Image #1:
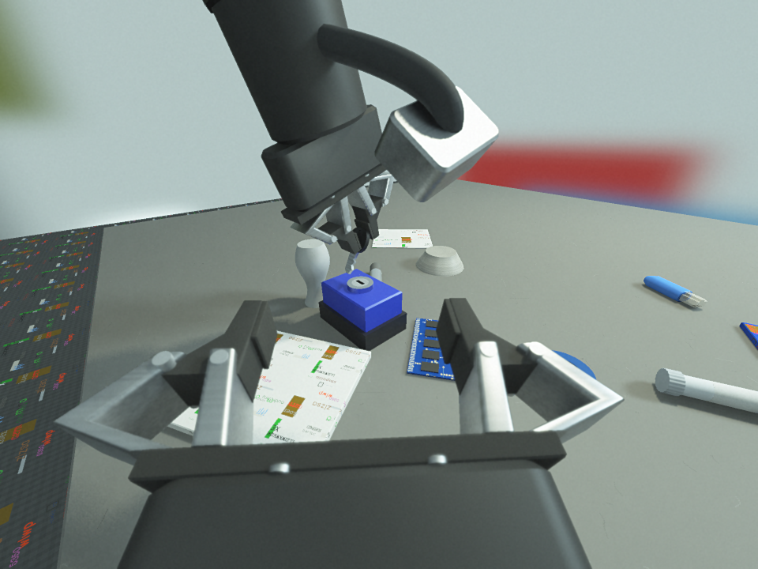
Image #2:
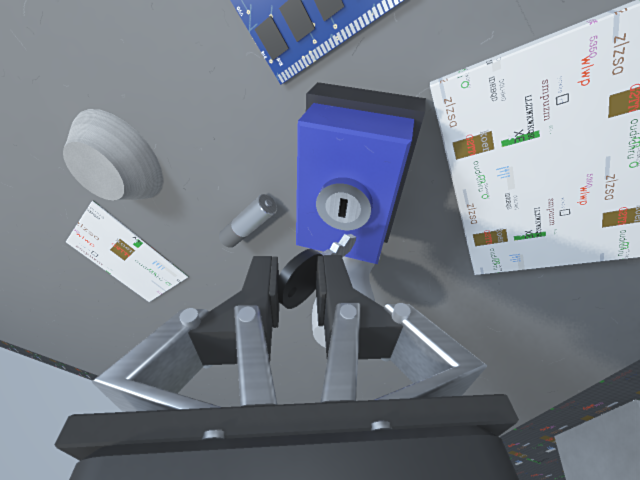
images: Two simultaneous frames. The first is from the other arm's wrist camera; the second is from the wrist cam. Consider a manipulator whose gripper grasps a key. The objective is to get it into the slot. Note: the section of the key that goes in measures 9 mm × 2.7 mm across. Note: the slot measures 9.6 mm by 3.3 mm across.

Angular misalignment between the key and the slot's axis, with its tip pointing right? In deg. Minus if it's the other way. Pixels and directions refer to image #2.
26

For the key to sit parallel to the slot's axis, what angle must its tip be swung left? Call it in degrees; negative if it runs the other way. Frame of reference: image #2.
26
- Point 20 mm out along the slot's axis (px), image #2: [331, 238]
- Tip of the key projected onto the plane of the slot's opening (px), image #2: [356, 225]
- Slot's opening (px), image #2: [342, 208]
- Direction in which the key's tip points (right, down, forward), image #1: [-0.32, 0.93, 0.17]
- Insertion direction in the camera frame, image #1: [0.01, 0.88, 0.48]

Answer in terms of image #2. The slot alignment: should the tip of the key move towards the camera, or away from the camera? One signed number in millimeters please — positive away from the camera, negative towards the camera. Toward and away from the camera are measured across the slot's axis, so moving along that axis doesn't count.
-6.4
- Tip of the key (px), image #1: [348, 273]
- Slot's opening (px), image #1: [360, 282]
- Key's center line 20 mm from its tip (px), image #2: [320, 263]
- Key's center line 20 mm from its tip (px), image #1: [355, 251]
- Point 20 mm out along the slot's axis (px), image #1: [359, 261]
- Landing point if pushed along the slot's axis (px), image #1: [348, 282]
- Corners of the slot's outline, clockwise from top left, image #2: [340, 197], [348, 199], [345, 218], [337, 216]
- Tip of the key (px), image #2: [353, 238]
